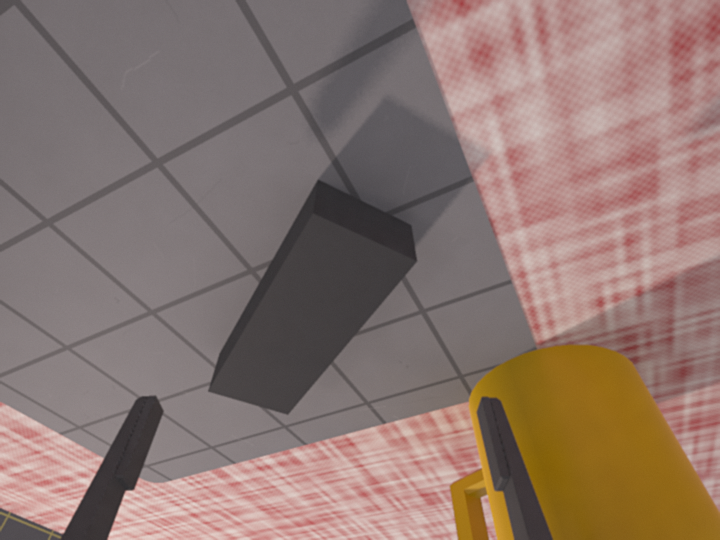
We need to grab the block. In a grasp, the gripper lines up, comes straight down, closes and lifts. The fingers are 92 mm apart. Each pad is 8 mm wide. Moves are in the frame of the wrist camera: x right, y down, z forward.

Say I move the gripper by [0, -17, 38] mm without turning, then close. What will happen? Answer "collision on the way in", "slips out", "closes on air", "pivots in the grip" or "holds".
holds

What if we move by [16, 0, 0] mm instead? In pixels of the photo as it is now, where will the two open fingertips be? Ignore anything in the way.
[214, 402] and [531, 403]
